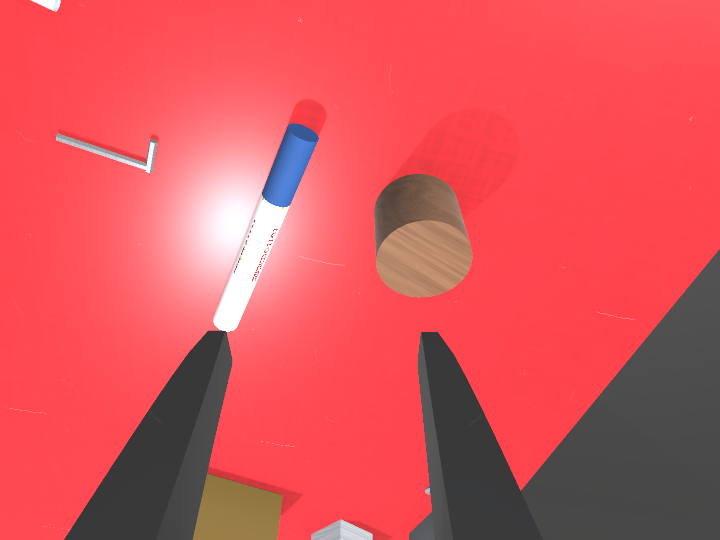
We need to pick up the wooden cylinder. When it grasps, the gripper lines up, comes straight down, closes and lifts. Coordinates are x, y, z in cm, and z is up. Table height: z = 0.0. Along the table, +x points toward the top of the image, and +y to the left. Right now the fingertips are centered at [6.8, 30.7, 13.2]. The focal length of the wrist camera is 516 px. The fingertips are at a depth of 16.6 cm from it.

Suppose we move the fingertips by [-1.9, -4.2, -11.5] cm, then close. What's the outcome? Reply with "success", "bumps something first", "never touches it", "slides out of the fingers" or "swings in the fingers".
success
